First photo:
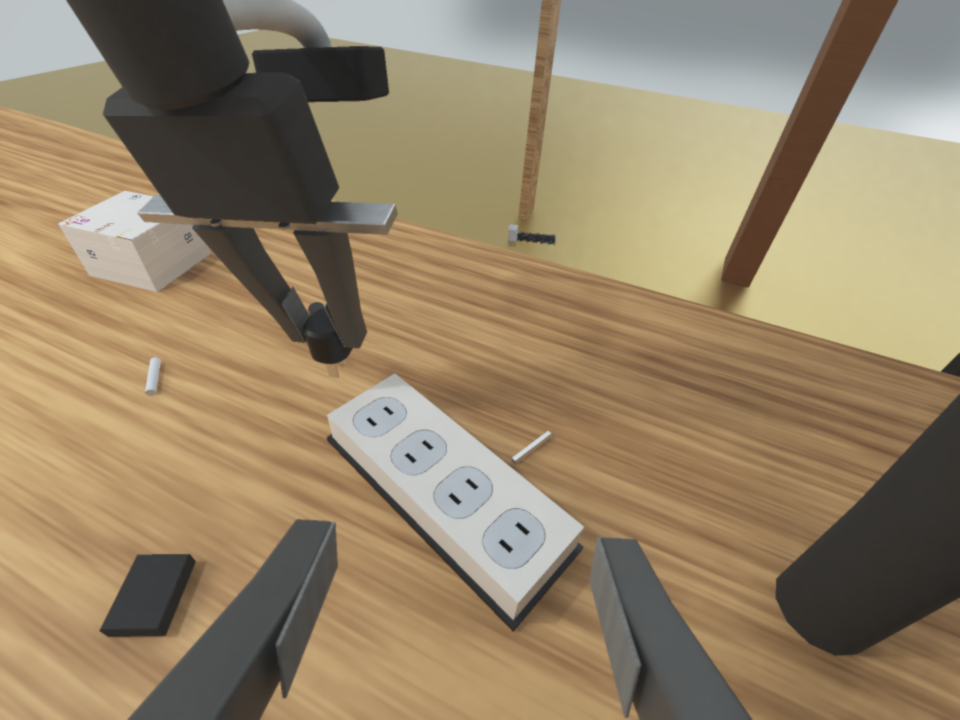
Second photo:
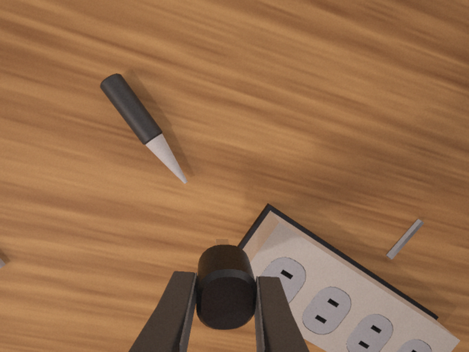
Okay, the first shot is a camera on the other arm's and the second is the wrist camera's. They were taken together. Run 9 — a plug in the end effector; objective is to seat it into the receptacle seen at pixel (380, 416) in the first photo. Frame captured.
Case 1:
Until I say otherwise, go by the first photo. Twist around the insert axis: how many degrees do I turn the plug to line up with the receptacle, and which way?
31.8°, clockwise
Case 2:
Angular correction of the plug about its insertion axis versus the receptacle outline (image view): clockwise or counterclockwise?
clockwise
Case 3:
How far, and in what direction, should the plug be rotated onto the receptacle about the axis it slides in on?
31.8 degrees clockwise
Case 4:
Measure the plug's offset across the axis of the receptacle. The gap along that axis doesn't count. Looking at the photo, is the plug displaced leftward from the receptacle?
Yes
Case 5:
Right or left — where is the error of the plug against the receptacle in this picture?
Left
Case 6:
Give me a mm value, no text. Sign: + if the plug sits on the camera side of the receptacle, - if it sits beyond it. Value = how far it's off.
-38.3
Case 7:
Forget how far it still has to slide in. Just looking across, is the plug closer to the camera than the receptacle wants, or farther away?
farther away
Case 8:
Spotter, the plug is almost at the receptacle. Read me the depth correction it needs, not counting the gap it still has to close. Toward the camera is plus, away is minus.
+38.3 mm
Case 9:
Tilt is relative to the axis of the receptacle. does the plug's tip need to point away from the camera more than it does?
no
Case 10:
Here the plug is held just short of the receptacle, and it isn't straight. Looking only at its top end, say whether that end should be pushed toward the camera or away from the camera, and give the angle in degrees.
Away from the camera, 1.9°
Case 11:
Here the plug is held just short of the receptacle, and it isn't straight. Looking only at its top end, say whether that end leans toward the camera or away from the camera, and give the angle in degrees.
Toward the camera, 1.9°
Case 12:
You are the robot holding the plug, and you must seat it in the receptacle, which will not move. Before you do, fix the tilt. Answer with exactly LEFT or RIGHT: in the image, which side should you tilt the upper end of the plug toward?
RIGHT
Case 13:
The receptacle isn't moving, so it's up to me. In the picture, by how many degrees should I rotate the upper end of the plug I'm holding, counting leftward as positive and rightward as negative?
-1.5°
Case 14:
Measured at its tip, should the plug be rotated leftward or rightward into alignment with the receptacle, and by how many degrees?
Leftward, 1.5°
